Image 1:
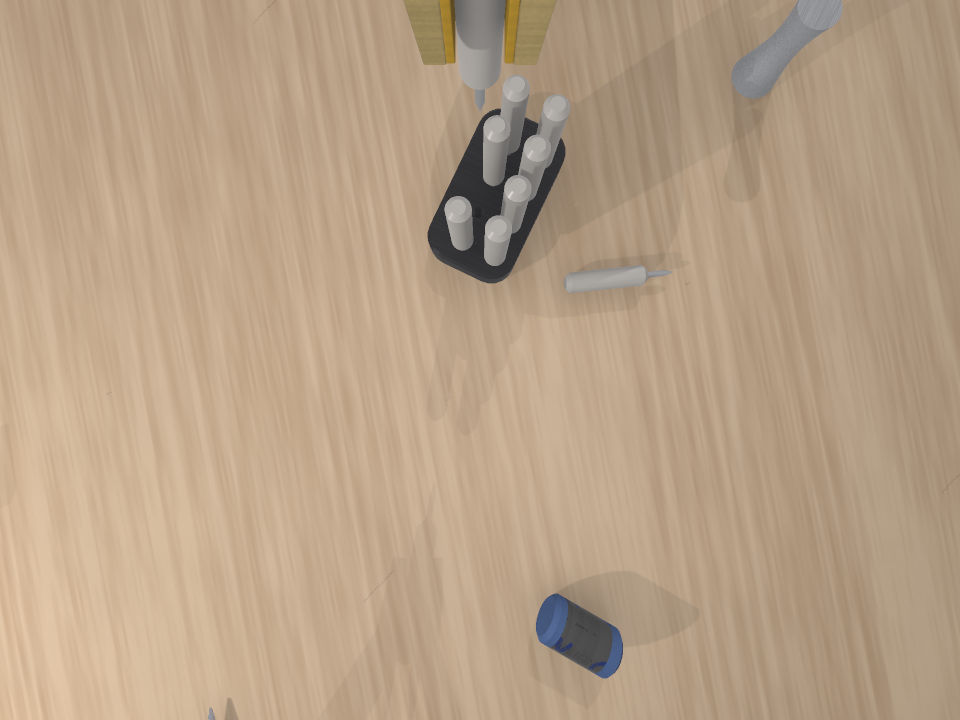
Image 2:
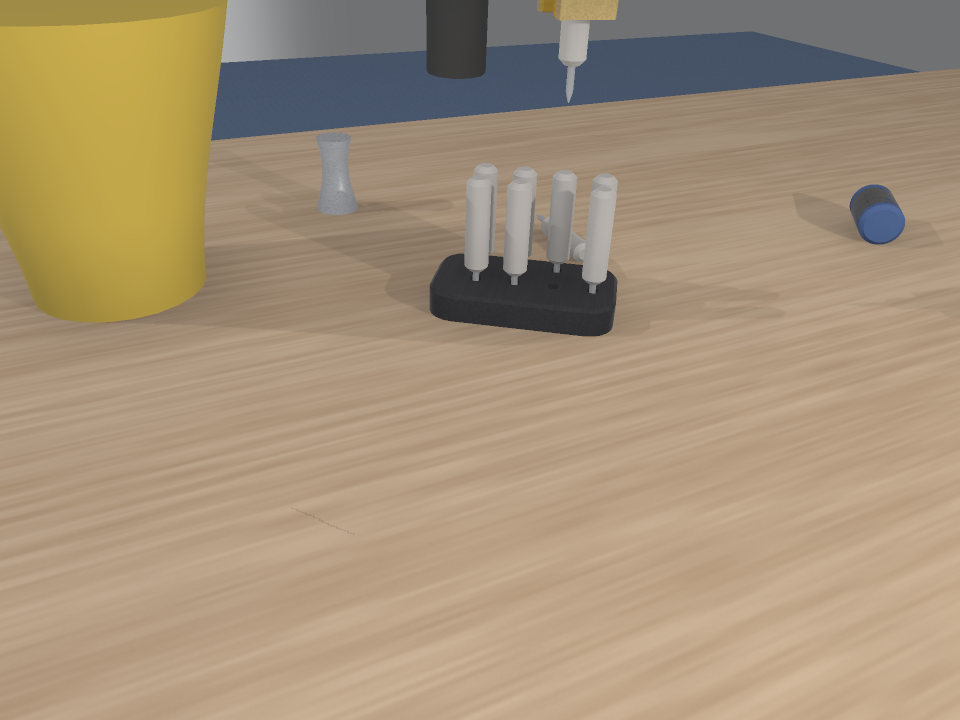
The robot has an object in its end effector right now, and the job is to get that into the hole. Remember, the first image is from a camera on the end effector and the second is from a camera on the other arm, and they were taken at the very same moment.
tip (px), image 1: [479, 110]
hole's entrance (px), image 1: [478, 212]
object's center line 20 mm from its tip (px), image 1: [479, 50]
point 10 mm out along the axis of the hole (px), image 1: [478, 203]
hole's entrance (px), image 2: [553, 286]
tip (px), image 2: [568, 102]
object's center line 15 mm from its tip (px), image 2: [572, 57]
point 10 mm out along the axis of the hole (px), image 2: [555, 263]
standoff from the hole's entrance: 71.2 mm
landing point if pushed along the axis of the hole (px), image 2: [552, 285]
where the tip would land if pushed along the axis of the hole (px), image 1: [479, 212]
